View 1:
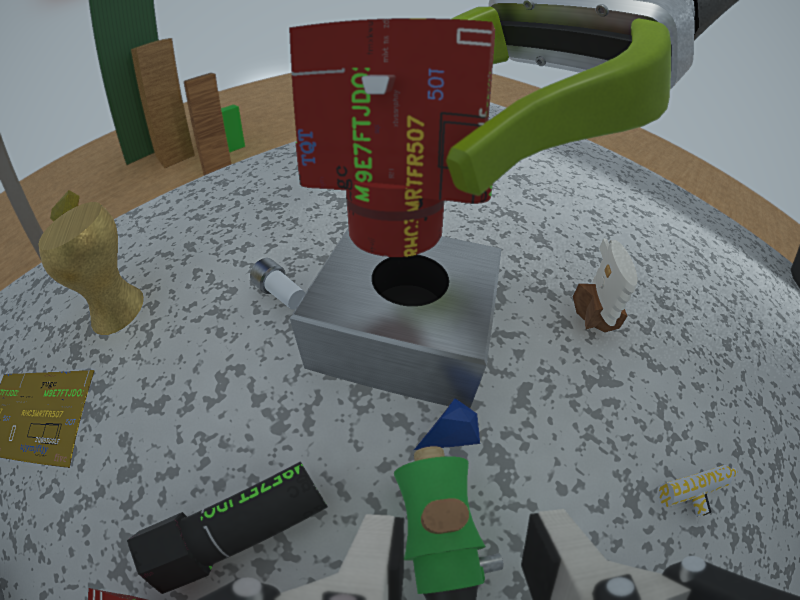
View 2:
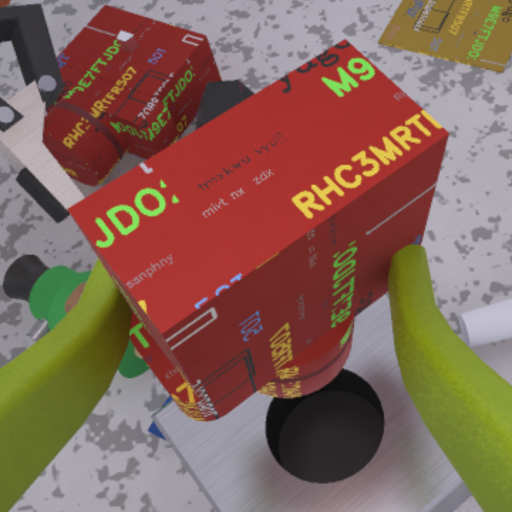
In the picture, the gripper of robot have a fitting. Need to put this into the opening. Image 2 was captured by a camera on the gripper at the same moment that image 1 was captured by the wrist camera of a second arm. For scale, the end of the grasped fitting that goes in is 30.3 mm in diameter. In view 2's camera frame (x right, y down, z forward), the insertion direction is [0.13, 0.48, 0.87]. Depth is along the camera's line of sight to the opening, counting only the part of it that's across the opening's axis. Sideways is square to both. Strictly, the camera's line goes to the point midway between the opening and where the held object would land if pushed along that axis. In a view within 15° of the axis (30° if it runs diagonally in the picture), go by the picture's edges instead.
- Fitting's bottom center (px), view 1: [395, 234]
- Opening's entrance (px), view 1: [410, 278]
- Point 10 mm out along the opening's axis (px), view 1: [411, 258]
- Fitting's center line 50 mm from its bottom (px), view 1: [396, 77]
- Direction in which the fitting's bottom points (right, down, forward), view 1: [-0.02, 0.79, 0.61]
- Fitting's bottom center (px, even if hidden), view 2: [287, 336]
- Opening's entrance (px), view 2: [324, 422]
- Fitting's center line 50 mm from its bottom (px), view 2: [271, 226]
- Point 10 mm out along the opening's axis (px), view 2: [319, 410]
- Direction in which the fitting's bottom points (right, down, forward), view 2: [0.00, 0.43, 0.90]
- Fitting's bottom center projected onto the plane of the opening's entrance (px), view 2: [306, 381]
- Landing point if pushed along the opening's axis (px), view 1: [393, 296]
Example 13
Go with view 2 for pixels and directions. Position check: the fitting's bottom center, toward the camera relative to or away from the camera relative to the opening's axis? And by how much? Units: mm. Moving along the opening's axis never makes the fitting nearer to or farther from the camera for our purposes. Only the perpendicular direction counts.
Away, 13 mm
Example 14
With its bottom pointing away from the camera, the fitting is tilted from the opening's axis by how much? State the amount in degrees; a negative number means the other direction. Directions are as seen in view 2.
6
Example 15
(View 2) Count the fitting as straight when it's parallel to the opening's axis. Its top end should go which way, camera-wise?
Away from the camera.
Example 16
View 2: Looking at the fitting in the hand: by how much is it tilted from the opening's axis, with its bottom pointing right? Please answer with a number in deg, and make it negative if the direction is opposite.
-5
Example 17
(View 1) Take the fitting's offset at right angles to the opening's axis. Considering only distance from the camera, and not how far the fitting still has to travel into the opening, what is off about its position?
It is too close to the camera
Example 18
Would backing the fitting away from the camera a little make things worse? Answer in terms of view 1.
No
